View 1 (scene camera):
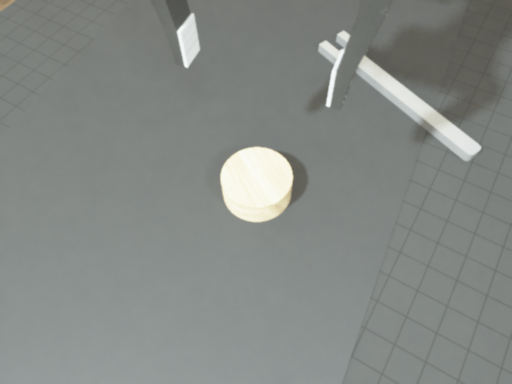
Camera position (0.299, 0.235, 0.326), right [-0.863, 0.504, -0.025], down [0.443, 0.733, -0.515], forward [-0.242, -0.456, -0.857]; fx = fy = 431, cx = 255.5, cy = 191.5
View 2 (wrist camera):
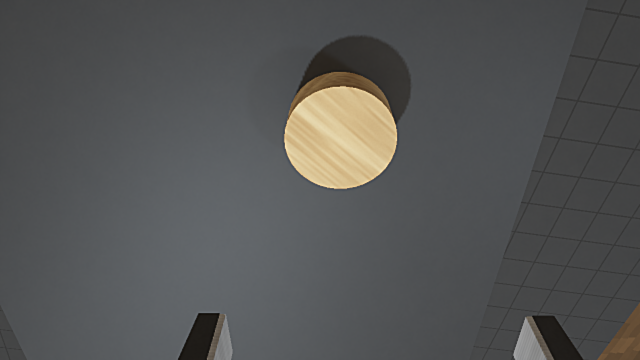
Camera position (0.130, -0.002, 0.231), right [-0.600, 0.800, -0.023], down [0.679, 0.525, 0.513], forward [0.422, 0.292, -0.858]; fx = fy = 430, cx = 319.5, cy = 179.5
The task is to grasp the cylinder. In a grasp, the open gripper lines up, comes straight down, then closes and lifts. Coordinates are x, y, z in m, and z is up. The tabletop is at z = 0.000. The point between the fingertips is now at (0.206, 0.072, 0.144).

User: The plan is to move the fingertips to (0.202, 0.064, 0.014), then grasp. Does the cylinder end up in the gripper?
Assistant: Yes.

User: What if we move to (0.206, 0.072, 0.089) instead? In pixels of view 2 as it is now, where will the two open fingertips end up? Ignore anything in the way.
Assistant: (257, 222) and (467, 223)

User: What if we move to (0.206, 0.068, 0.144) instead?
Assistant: (218, 327) and (509, 329)
